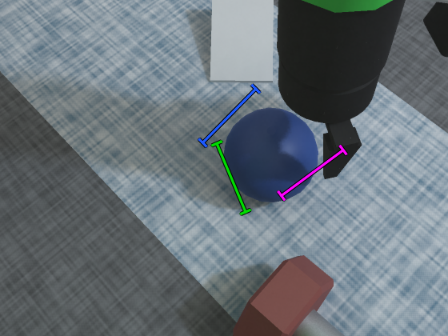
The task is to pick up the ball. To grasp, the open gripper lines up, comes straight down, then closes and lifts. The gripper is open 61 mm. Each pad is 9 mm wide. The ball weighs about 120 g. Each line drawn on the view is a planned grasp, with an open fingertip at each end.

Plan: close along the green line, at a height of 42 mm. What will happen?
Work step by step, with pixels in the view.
Open fingertips: (216, 143) and (245, 211)
Way in: clear.
The fingers overlap it by 11 mm from their tips.
They meet a corner or a slope.
That's too steep for friction to hold.
Answer: It slips out as the fingers close.
